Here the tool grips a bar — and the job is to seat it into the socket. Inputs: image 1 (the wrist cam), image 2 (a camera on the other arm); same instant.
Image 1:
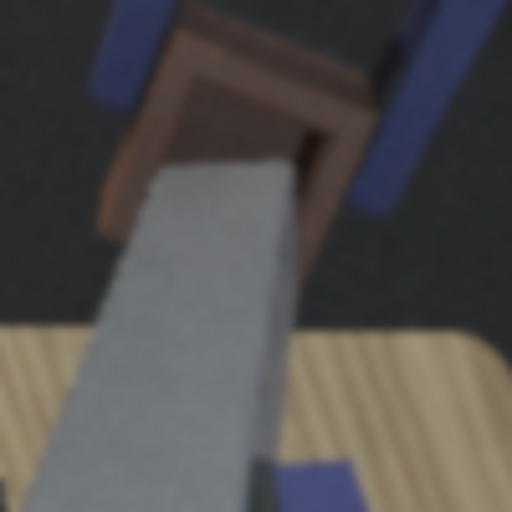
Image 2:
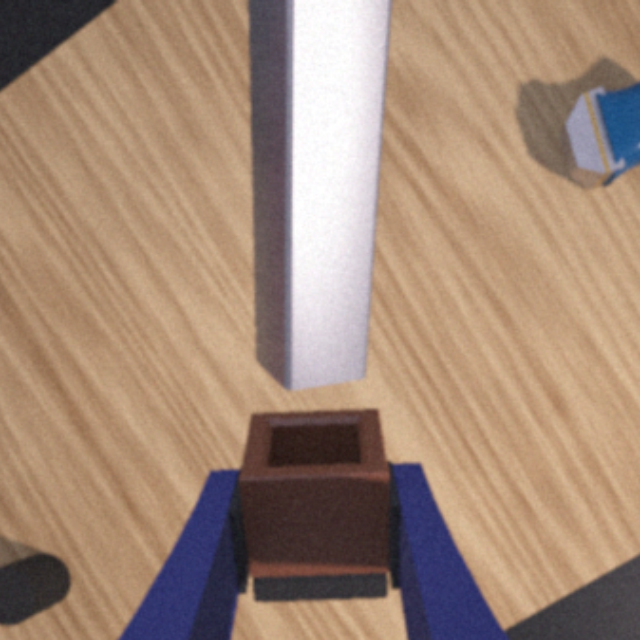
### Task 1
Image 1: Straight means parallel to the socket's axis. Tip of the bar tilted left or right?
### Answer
Right
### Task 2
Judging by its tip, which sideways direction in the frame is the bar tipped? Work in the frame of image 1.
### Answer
Right
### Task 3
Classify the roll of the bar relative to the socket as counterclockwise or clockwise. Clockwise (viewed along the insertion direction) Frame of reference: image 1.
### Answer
counterclockwise
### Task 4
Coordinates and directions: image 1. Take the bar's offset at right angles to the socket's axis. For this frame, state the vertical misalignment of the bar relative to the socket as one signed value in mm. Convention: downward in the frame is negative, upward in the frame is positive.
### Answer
-3 mm
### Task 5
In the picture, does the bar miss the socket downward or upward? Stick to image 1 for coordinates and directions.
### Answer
It misses downward in the picture.
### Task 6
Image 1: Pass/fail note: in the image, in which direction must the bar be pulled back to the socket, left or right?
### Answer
Right
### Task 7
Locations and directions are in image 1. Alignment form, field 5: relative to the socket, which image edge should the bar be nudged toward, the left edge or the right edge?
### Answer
Right edge
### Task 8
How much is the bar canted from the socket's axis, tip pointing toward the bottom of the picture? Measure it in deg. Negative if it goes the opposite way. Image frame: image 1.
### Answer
+2
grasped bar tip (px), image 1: (228, 231)
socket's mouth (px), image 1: (235, 175)
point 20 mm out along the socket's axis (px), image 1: (237, 224)
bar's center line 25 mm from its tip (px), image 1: (212, 296)
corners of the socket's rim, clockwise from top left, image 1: (197, 83), (328, 137), (272, 264), (145, 213)
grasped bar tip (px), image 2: (309, 368)
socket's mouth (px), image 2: (314, 440)
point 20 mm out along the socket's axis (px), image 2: (308, 332)
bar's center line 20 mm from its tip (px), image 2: (312, 249)
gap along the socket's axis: 12 mm
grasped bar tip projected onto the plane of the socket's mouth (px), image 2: (313, 432)
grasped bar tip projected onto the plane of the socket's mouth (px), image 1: (227, 201)
